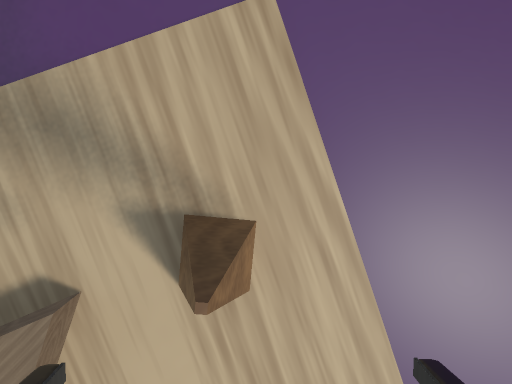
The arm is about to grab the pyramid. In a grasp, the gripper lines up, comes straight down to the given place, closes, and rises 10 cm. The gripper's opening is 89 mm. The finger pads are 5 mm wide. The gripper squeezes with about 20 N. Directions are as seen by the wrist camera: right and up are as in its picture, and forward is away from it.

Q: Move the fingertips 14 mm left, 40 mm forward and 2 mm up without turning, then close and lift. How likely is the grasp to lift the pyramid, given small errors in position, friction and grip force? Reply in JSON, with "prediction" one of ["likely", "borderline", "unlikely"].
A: {"prediction": "borderline"}

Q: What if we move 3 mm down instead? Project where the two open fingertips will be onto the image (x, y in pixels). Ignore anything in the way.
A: (66, 383) and (413, 378)

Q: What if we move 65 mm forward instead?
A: (146, 295) and (348, 294)

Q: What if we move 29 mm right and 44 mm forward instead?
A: (205, 312) and (436, 309)

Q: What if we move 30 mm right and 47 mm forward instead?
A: (210, 309) and (436, 307)

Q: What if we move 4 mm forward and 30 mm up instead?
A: (75, 250) and (406, 249)

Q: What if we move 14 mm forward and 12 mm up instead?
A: (93, 305) and (392, 303)
